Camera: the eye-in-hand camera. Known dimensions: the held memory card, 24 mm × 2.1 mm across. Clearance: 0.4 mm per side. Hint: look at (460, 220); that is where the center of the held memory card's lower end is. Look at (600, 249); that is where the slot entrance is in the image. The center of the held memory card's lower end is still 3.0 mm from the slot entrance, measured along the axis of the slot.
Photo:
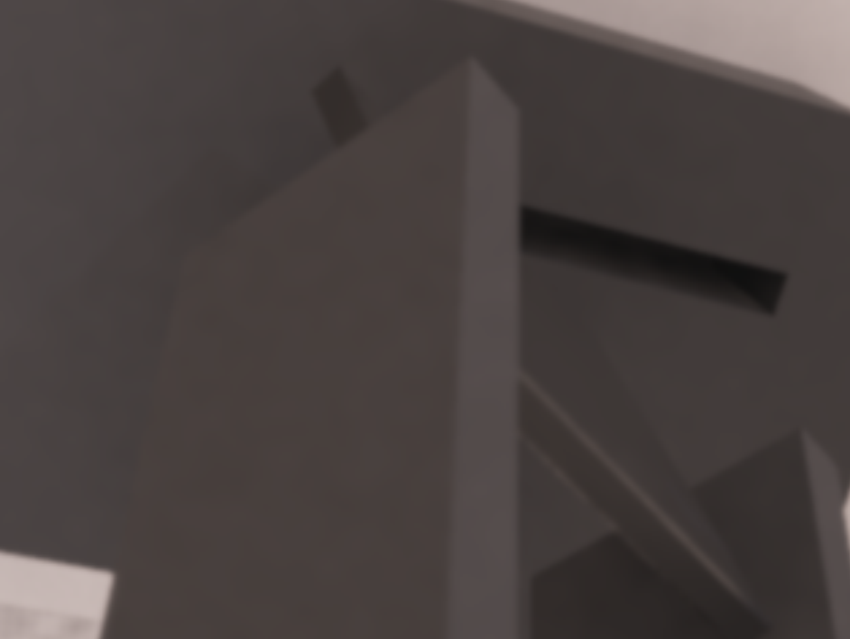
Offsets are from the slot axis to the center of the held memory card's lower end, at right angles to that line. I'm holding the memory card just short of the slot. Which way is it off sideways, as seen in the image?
Left.
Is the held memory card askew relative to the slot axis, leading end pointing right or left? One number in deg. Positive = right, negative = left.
-1.0
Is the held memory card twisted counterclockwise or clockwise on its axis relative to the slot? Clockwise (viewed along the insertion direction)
clockwise
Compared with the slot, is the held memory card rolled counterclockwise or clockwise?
clockwise
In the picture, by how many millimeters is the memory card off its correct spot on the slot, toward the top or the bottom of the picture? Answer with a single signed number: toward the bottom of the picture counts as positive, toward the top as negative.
-3.1 mm
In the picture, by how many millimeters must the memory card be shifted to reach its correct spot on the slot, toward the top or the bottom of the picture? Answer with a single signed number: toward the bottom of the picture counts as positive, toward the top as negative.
+3.1 mm
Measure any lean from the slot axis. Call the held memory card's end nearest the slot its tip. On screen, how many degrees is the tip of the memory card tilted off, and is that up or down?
9.4°, up
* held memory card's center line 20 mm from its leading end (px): (545, 374)
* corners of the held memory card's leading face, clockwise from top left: (310, 89), (338, 64), (596, 337), (570, 359)
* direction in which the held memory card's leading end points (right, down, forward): [-0.24, -0.49, 0.84]
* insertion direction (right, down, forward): [-0.22, -0.34, 0.91]
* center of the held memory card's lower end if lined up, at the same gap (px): (614, 261)
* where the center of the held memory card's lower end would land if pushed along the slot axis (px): (451, 208)
